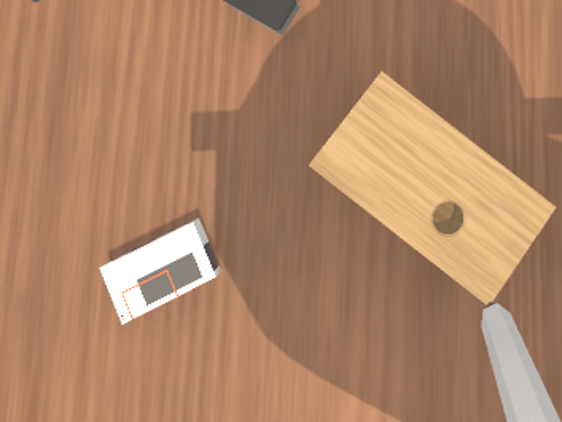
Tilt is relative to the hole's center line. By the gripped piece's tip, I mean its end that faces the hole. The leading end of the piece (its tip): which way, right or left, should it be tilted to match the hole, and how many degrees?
Left, 6°

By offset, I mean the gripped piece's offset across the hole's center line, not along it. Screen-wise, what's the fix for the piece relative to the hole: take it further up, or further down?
Take it further up on the screen.

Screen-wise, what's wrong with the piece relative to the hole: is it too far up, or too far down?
It's too far down on the screen.

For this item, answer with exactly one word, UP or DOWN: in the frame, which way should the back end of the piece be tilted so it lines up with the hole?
DOWN

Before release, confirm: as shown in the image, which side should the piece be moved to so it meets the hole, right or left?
Left

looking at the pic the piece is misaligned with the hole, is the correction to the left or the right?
to the left

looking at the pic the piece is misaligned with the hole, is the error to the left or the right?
to the right
